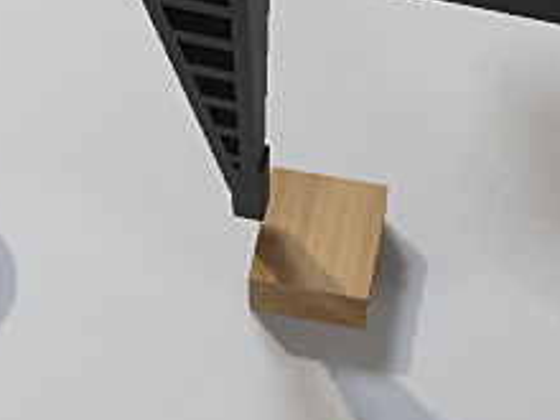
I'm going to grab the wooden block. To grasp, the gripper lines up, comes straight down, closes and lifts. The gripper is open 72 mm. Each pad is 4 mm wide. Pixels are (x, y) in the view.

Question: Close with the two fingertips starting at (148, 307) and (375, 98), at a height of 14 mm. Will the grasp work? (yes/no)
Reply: no
